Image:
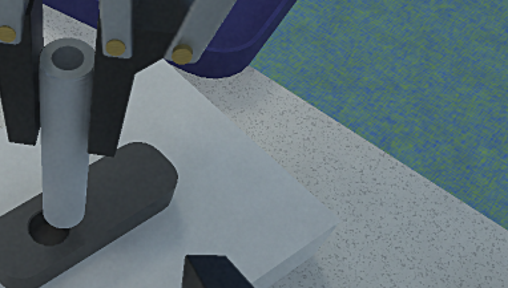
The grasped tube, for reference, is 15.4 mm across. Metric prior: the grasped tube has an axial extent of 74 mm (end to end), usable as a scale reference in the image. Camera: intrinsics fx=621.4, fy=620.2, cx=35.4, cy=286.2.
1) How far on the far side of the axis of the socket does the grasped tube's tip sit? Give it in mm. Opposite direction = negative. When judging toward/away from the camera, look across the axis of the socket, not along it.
2.2
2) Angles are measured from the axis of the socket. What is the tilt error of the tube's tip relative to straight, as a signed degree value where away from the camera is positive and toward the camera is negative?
+2°
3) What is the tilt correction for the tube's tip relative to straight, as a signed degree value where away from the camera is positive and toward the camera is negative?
-2°
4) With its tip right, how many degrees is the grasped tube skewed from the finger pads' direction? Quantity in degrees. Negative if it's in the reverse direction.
0
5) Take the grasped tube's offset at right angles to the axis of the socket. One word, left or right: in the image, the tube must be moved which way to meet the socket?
left
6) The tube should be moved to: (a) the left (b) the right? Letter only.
a
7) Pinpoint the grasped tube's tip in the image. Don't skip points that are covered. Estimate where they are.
[63, 210]
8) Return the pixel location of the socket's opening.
[49, 227]
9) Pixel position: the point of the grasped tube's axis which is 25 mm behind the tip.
[64, 170]
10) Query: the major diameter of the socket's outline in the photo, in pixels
41
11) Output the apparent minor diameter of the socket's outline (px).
35
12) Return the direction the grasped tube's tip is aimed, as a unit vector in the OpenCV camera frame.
[0.03, 0.42, 0.90]
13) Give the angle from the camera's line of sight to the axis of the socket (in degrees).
32
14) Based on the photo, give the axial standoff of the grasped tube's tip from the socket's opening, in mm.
8.5
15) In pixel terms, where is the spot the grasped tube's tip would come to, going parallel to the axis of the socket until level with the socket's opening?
[62, 223]
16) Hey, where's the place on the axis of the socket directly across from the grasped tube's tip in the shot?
[49, 214]
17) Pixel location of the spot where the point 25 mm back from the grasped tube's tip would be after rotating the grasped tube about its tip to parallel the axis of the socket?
[66, 168]
